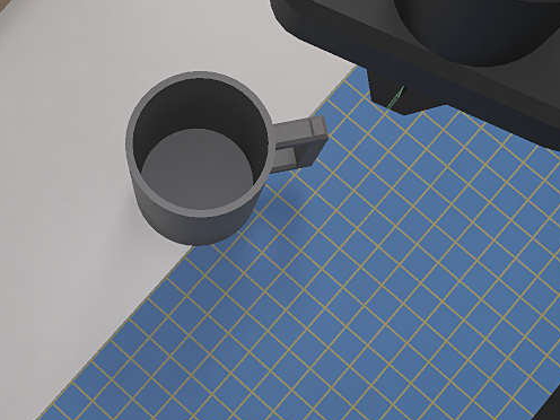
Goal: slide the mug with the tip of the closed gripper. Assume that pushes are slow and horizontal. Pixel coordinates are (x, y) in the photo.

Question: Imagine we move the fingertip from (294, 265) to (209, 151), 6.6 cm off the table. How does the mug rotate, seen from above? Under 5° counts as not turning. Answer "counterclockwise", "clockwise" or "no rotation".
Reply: no rotation
